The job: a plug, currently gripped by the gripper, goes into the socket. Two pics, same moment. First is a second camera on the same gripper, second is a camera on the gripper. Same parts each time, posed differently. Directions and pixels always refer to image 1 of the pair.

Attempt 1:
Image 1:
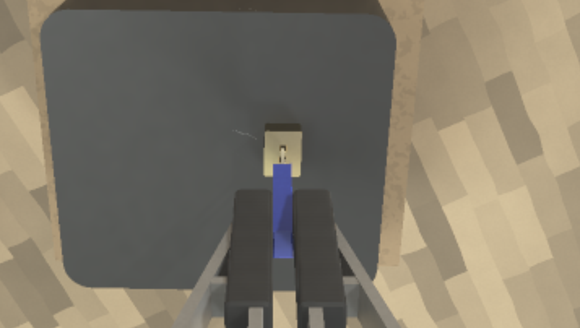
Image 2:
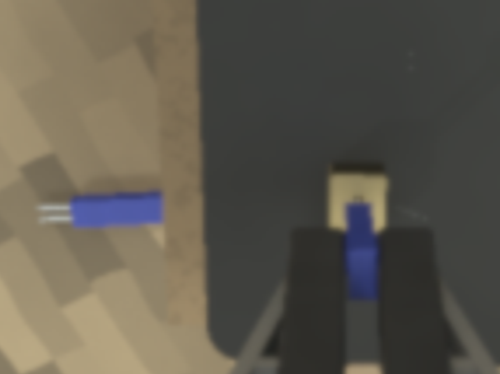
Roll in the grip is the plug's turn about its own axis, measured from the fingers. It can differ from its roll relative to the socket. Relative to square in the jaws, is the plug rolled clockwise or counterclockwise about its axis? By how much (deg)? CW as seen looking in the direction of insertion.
1.8° counterclockwise
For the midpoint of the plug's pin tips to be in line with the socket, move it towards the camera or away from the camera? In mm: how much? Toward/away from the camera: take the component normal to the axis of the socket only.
0.1 mm towards
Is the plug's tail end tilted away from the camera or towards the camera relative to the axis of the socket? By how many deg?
9.4° away
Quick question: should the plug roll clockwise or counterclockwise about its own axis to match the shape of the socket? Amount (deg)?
2.7° clockwise
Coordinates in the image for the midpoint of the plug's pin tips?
(282, 155)
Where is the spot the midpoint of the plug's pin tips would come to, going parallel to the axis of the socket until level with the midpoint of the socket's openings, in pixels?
(282, 154)

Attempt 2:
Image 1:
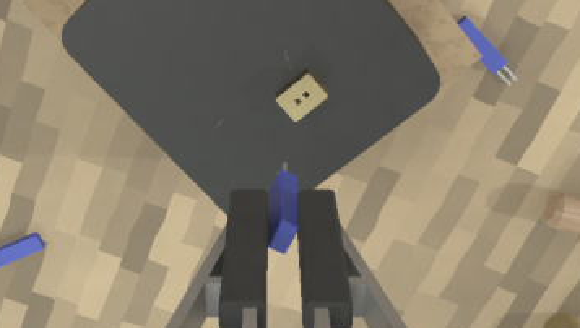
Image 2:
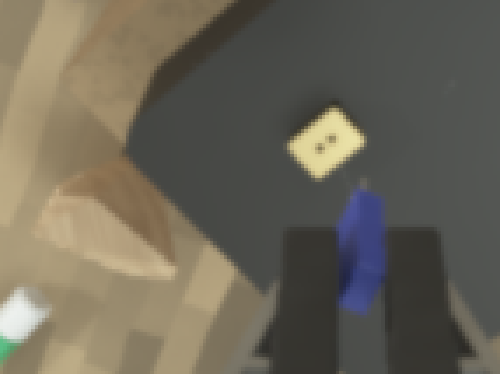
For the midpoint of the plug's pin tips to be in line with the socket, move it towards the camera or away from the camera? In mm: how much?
4.8 mm towards
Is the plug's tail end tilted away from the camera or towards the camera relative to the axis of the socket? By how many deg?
0.0°
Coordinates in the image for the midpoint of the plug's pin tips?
(281, 169)
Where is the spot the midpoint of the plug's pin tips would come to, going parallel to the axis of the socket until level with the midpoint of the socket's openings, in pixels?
(280, 118)
